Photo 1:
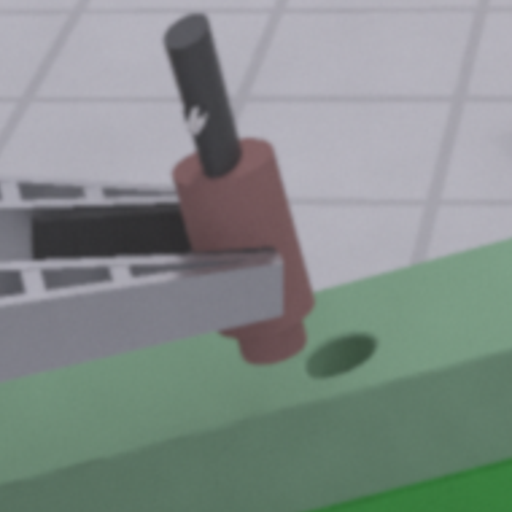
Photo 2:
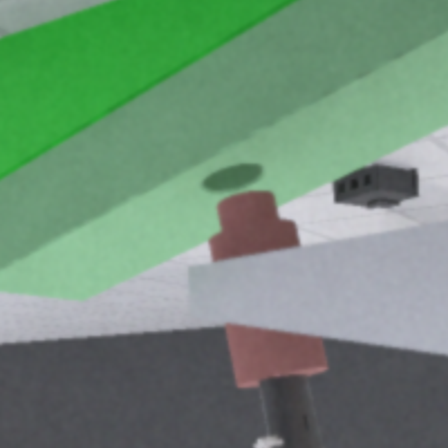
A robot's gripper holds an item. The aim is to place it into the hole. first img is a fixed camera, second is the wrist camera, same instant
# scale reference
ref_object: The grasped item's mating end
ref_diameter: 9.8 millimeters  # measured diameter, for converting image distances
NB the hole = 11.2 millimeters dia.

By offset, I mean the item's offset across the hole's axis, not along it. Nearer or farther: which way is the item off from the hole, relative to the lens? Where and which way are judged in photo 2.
Nearer

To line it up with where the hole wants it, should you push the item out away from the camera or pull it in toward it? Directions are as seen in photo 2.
Push out

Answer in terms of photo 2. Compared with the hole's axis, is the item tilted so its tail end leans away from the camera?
Yes

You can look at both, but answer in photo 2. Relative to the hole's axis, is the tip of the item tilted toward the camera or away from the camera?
Toward

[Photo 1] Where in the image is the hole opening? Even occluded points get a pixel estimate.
(339, 354)

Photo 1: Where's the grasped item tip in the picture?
(275, 348)

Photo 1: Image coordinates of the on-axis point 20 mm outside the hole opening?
(293, 238)

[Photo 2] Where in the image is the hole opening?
(233, 178)

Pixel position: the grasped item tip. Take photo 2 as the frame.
(245, 199)

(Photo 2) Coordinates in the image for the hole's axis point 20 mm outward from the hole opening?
(261, 283)

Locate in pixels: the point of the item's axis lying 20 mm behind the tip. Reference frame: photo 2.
(269, 317)

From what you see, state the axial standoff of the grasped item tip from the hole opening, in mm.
8 mm

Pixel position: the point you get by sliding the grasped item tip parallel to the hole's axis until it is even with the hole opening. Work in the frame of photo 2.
(232, 154)

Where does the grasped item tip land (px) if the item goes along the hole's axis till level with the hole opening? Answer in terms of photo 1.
(294, 396)

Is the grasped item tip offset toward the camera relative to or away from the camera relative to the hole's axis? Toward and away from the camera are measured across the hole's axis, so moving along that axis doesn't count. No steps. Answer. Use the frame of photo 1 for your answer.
Toward

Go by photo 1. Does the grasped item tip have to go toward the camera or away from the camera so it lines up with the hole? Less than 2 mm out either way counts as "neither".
Away
